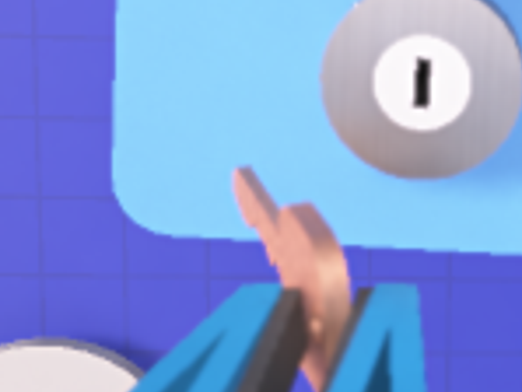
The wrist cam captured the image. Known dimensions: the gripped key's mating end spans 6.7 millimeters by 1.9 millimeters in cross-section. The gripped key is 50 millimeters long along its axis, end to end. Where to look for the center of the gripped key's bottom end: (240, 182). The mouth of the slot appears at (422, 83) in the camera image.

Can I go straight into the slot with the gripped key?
No. Swing the gripped key's tail end 21 deg to the left and 6 deg toward the top of the picture, pivoting on its tip. Roll it 7 deg clockwise, as seen from its tail end. Move the gripped key 24.4 mm to the right and 12.9 mm toward the top of the picture. Then guide it straight in.
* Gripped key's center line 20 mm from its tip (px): (274, 235)
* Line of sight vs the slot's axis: 11 deg

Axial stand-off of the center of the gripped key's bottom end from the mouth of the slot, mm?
Hard to tell from nearly end-on: probably 0 to 12 mm. A look from the side would help.
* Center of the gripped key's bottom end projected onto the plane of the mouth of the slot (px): (240, 181)
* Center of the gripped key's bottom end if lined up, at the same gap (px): (422, 83)
